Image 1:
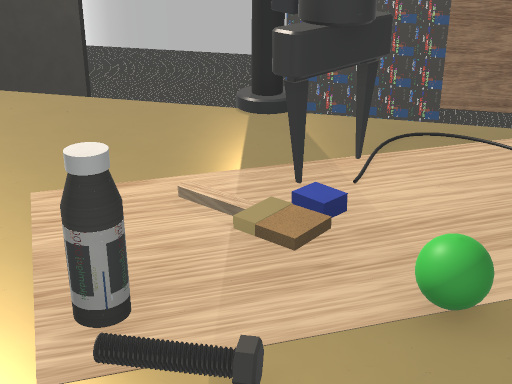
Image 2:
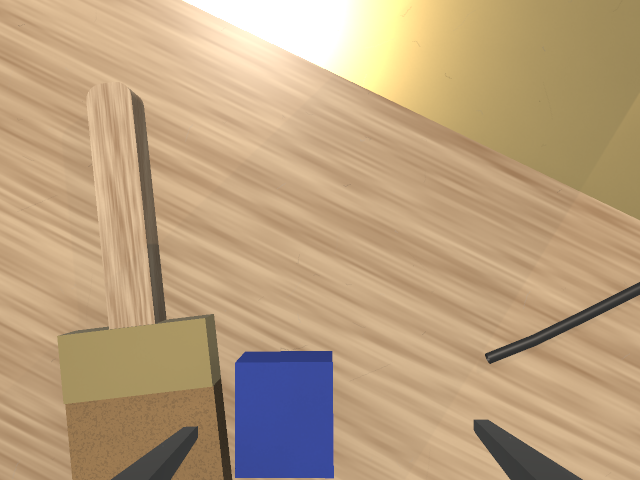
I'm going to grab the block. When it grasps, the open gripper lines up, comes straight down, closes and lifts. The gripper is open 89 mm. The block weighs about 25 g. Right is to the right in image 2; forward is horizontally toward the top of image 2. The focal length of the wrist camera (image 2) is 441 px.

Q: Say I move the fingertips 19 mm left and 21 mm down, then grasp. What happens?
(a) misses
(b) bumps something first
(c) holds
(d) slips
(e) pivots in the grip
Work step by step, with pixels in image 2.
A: Open fingertips: (164, 410) and (404, 404)
Their height above the table: 16 mm
Way in: clear.
The fingers overlap it by 4 mm from their tips.
Width at the pads: 35 mm
Once gripped, the pads press on it head-on.
Weight: about 25 g
Center of mass: (286, 410), 3 mm horizontally from the middle of where it's gripped
The pads can hold that.
Answer: c

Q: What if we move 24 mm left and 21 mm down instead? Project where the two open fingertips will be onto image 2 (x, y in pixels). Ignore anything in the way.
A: (151, 408) and (390, 402)

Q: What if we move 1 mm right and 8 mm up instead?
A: (193, 442) and (486, 435)

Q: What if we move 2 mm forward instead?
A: (198, 424) and (473, 417)

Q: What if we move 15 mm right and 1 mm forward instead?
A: (242, 429) and (519, 423)

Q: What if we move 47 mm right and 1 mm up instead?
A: (341, 434) and (622, 427)

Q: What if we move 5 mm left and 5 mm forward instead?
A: (181, 414) and (456, 407)

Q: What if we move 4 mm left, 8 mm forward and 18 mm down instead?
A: (200, 389) and (444, 382)
